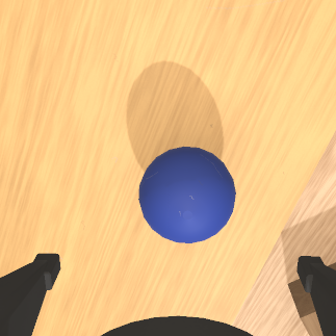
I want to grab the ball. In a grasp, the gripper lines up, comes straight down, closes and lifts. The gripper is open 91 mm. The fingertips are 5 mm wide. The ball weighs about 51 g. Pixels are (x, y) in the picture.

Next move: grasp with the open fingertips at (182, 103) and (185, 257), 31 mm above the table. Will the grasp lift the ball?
Yes.
